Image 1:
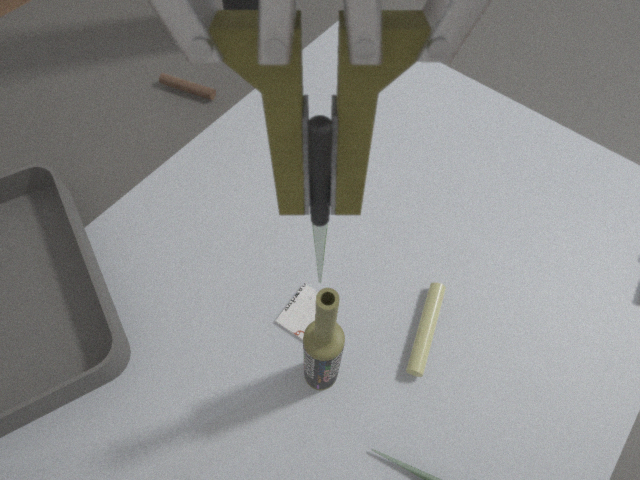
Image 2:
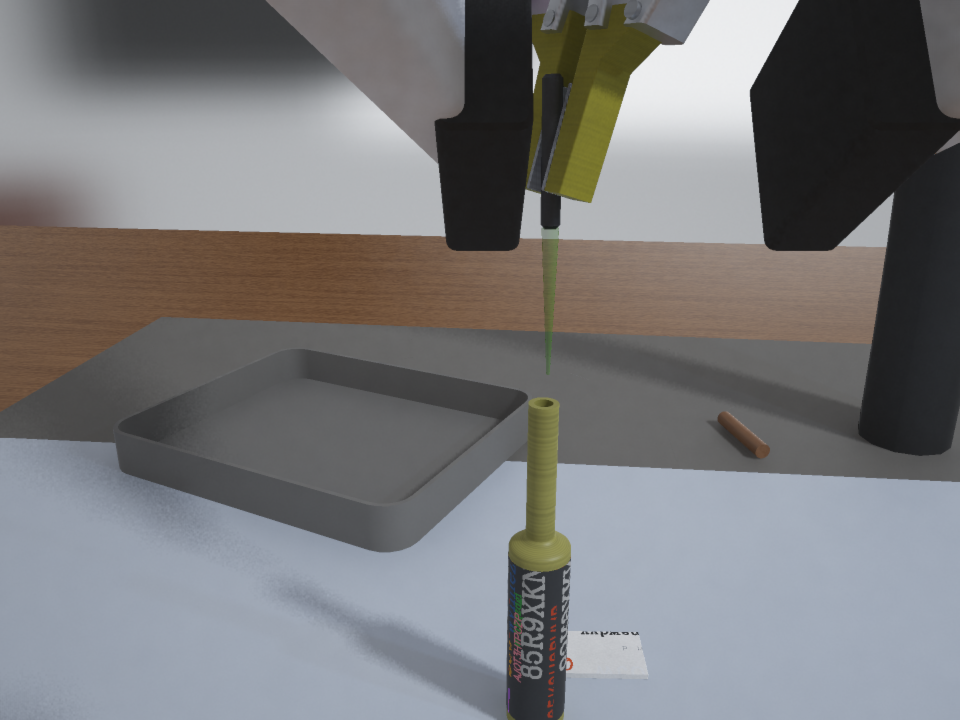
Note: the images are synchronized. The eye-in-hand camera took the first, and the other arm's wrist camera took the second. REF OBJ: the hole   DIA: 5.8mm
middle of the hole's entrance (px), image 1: [327, 298]
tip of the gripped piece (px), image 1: [319, 281]
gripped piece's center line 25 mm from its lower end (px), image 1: [319, 250]
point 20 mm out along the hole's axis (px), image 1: [329, 276]
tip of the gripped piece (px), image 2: [547, 374]
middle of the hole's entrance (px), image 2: [543, 403]
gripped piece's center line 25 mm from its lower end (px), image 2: [549, 294]
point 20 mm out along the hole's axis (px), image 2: [545, 340]
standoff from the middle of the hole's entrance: 7.5 mm
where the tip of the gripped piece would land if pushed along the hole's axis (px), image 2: [547, 397]
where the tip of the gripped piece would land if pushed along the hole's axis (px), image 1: [319, 289]
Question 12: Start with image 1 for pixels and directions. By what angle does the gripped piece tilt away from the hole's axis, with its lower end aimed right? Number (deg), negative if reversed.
1
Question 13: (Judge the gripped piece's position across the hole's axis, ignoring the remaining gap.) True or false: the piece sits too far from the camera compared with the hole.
True
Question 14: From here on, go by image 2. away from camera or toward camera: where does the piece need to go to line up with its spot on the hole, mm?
toward camera, 4.8 mm
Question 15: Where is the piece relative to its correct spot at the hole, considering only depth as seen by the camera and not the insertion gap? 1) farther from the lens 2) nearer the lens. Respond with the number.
1
